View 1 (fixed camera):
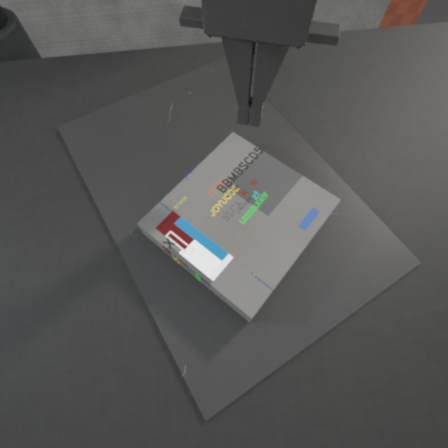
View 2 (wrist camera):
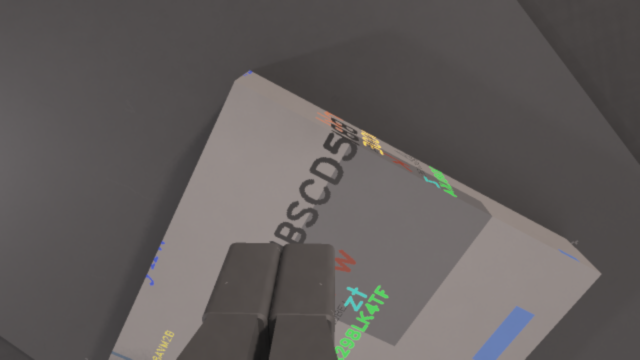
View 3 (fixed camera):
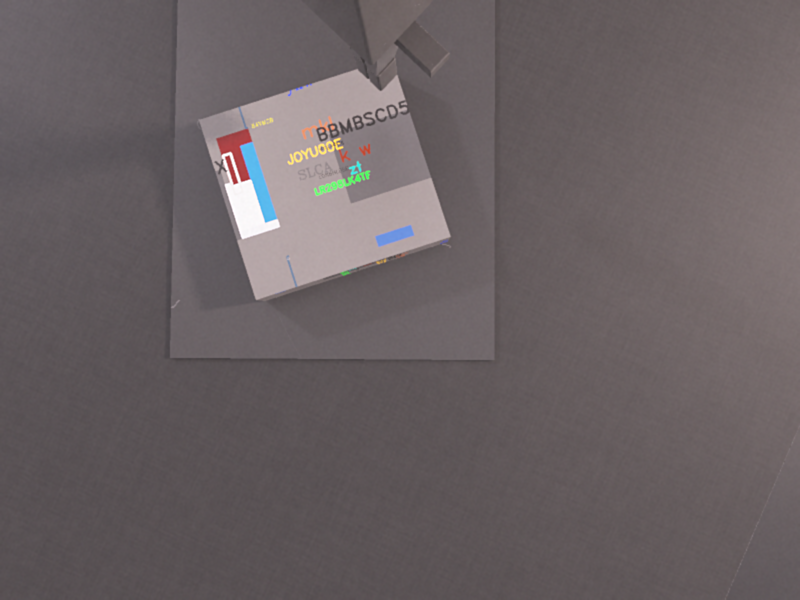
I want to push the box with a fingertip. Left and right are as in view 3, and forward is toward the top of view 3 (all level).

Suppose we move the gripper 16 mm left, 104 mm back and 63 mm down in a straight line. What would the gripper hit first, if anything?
The box
